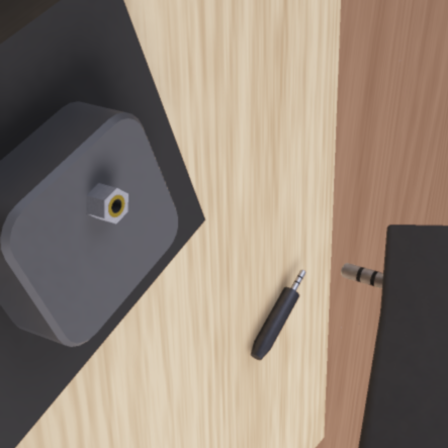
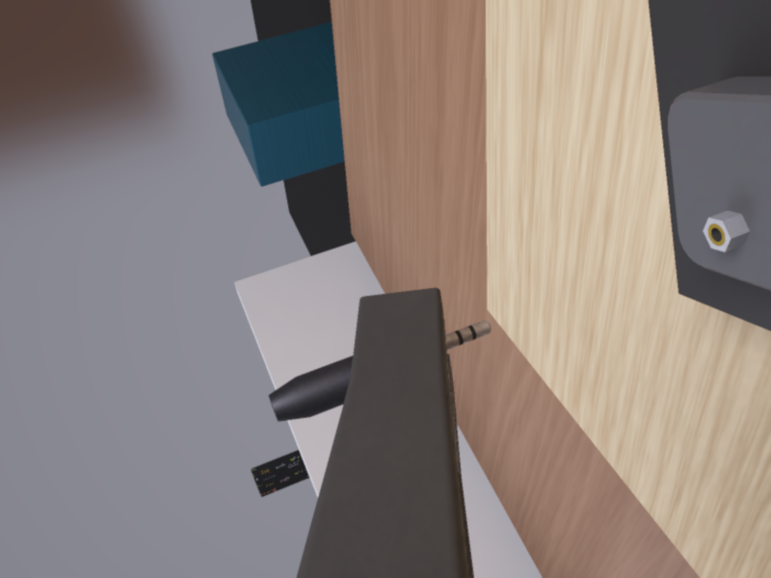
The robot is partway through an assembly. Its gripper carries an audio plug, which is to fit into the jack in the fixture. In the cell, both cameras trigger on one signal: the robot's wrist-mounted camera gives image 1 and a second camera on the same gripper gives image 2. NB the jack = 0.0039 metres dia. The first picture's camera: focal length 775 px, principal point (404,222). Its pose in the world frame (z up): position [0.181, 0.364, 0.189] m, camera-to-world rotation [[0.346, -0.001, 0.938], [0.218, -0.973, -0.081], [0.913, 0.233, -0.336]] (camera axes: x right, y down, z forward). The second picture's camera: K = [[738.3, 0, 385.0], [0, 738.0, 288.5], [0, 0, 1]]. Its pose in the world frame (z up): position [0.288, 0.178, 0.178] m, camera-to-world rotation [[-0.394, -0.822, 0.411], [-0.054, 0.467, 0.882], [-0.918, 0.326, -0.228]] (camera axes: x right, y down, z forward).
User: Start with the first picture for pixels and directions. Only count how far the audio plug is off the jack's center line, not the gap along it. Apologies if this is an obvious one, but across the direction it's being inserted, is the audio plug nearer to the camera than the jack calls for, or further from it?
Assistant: nearer
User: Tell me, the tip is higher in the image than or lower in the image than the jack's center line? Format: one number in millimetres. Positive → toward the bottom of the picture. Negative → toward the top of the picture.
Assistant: -0.3
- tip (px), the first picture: (343,269)
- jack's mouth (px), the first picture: (116,206)
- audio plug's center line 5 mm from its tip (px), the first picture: (362,275)
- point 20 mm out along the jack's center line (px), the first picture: (179,224)
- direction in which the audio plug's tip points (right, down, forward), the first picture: [-0.91, -0.23, 0.34]
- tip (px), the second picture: (488,326)
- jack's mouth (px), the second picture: (716,234)
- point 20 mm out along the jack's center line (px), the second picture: (651,259)
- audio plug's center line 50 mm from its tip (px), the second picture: (289,401)
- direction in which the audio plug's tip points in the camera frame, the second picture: [0.92, -0.33, 0.23]
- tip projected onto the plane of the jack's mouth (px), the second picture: (718,239)
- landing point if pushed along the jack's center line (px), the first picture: (114,204)
